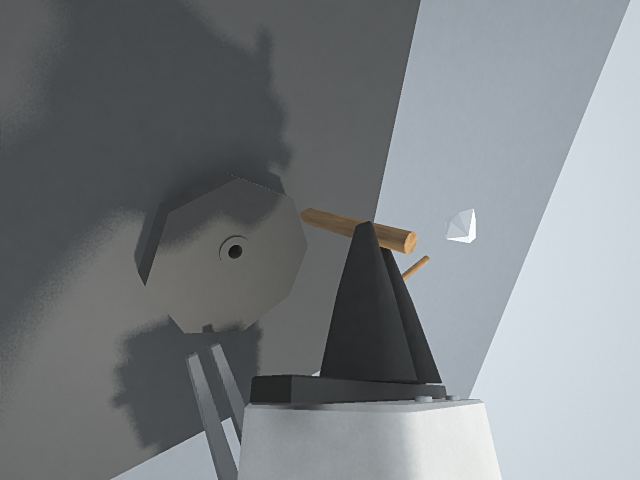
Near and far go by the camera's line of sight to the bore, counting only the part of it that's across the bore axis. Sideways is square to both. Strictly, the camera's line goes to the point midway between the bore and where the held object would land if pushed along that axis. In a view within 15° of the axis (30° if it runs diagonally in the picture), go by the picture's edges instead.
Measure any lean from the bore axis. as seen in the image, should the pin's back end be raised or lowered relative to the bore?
it should be lowered.

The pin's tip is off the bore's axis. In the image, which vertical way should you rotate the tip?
Up

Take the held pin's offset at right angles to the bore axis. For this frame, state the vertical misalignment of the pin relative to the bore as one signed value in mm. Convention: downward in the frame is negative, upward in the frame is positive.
+44 mm
